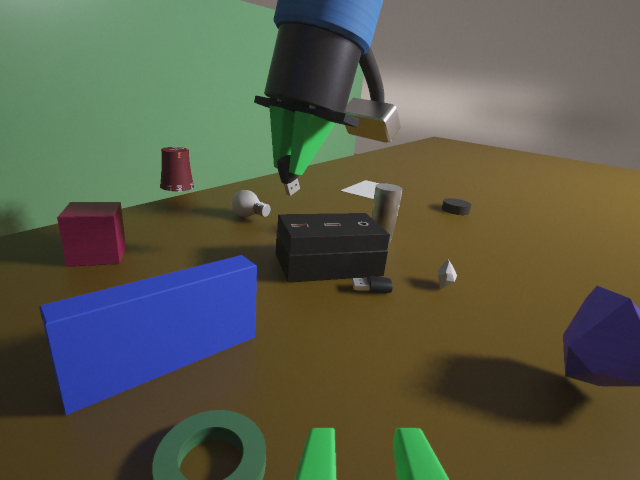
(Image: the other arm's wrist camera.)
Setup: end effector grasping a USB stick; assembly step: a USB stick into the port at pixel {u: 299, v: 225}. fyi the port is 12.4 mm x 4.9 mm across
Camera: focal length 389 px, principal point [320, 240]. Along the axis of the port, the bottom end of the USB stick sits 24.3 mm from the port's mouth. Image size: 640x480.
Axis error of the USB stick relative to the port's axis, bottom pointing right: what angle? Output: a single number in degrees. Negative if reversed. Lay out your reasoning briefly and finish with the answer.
Bottom at [293, 191]
20 mm back along its center line: [287, 170]
If it were straight, that would be at [295, 167]
The difference has a component of 7.0 px left
At about 1.27 px/mm, that's 7.0 / 1.27 = 5.5 mm
Its top leans asin(5.5 / 20) = 16° that way, so its bottom points right
=> 16

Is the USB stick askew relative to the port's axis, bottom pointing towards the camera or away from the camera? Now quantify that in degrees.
away, 15 deg

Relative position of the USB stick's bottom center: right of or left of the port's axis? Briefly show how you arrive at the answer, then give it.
Bottom at [293, 191], port at [299, 225]
Gap along the axis ≈ 24.3 mm
Pushed straight in, it lands at [291, 219]
Its miss has a component of 8.5 px left
Scale that way ≈ 1.21 px/mm
Offset = 8.5 / 1.21 = 7.0 mm
=> left
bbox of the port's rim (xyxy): [291, 224, 308, 226]
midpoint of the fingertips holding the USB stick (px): [287, 171]
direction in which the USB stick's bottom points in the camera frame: [0.18, 0.77, 0.61]
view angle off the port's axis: 69 deg
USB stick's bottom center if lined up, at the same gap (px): [301, 196]
